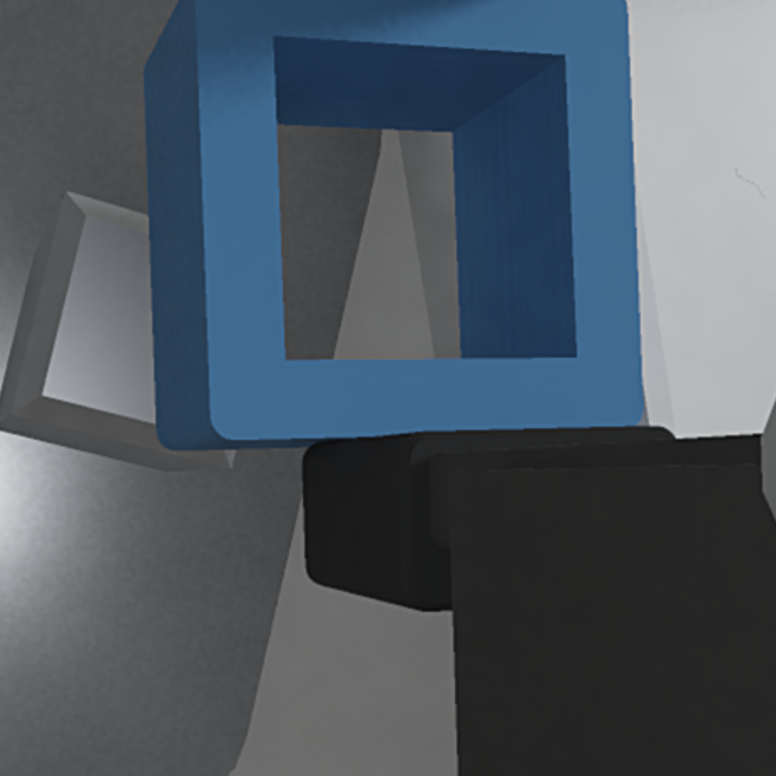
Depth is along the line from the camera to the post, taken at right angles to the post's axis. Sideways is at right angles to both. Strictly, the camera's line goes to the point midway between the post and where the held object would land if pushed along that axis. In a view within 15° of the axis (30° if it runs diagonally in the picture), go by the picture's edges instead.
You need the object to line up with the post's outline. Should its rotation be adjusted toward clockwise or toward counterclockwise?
It should be adjusted toward clockwise.

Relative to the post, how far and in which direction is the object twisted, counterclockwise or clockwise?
It's twisted 15° counterclockwise.

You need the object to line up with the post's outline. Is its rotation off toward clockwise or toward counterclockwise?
It's off toward counterclockwise.

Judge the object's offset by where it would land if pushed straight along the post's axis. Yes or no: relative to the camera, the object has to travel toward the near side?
Yes

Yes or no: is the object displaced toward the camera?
No

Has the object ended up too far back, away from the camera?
Yes
